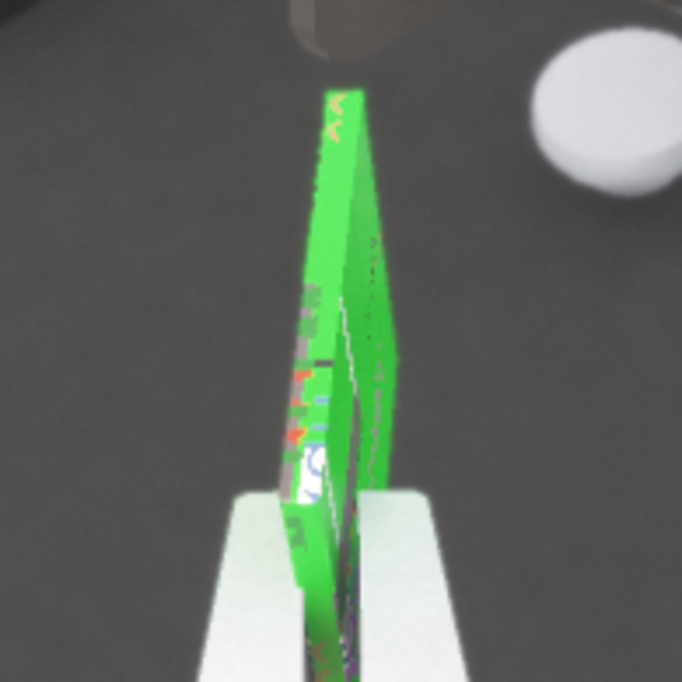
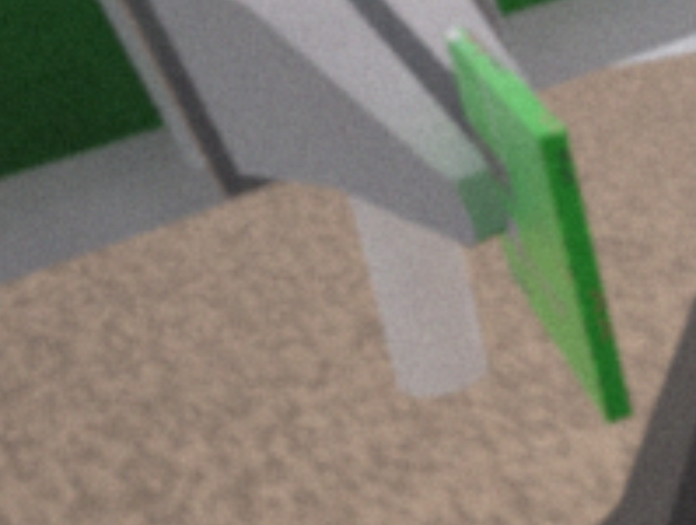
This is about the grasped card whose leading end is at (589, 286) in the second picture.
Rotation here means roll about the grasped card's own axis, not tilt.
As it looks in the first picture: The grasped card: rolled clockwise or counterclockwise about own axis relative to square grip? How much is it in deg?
6° counterclockwise
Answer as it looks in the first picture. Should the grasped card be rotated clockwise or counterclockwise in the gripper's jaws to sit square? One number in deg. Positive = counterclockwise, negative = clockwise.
-6
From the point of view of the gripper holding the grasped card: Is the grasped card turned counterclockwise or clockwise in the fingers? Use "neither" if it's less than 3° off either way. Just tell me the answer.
Counterclockwise
